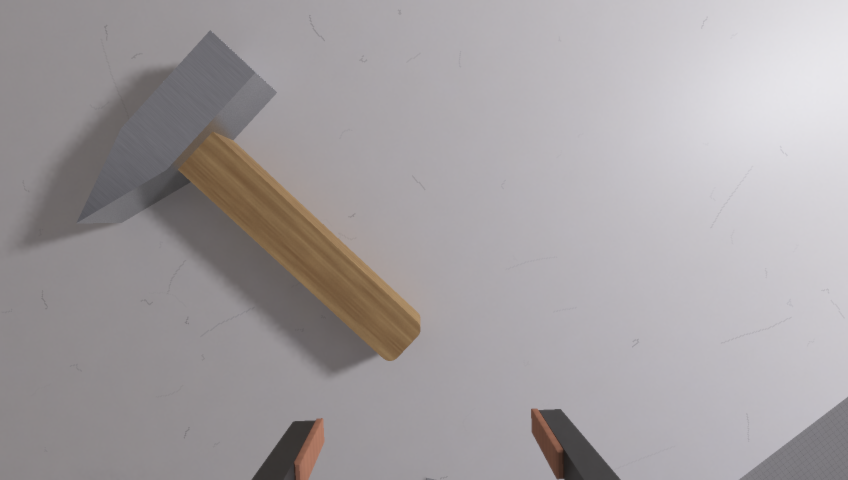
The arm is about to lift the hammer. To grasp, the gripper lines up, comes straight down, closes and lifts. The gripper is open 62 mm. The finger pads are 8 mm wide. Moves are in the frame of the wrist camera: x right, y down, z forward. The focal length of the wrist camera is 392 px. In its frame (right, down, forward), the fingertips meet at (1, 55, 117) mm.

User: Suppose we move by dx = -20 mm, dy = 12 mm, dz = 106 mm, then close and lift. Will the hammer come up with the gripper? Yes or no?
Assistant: No

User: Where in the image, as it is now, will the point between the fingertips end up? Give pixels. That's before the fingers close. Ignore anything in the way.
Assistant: (391, 358)

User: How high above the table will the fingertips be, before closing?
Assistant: 12 mm
